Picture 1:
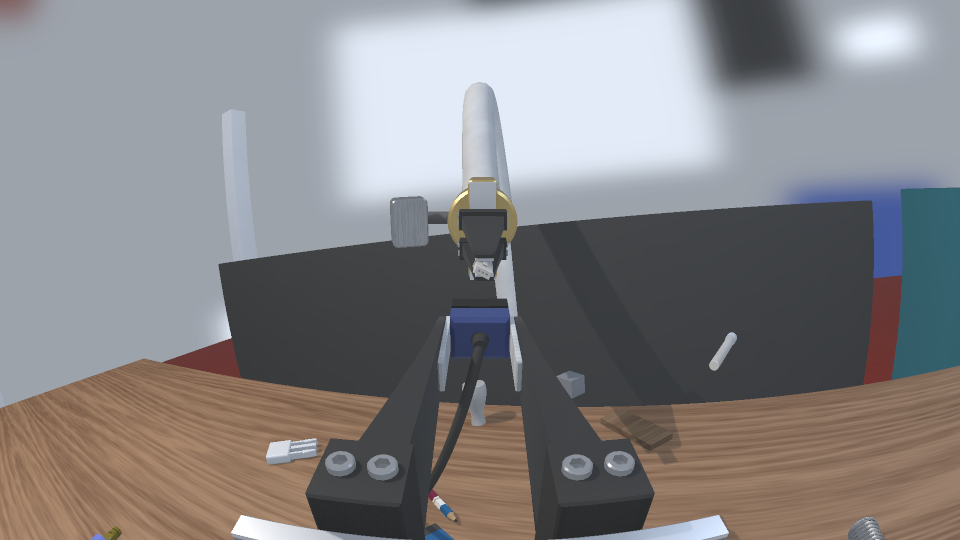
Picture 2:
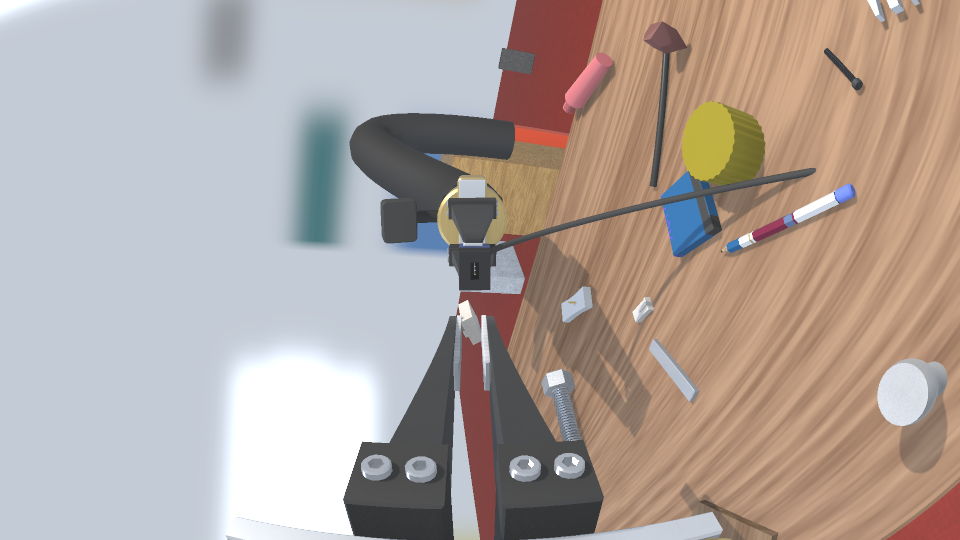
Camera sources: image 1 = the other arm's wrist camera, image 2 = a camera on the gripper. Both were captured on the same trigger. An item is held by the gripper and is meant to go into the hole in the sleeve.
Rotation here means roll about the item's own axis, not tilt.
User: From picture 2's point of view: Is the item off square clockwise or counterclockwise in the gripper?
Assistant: counterclockwise
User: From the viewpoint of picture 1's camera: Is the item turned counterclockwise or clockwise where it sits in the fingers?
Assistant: clockwise
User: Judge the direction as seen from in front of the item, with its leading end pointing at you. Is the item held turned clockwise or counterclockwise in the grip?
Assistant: clockwise
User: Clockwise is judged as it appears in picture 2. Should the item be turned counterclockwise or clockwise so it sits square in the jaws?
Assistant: clockwise
